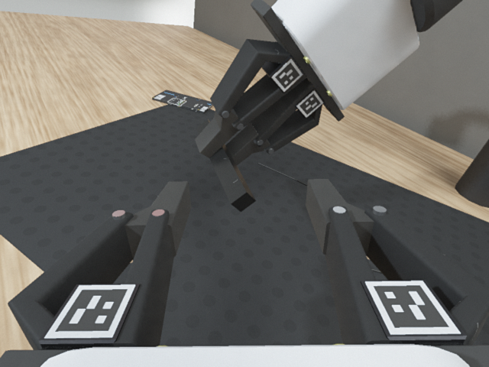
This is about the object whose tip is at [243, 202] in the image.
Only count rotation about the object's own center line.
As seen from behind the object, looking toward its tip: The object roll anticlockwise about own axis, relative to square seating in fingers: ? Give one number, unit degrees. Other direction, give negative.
+9
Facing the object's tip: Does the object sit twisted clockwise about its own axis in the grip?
Yes
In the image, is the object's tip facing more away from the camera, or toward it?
Toward
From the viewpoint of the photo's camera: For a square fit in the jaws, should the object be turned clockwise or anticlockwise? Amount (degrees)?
Anticlockwise, 9 degrees
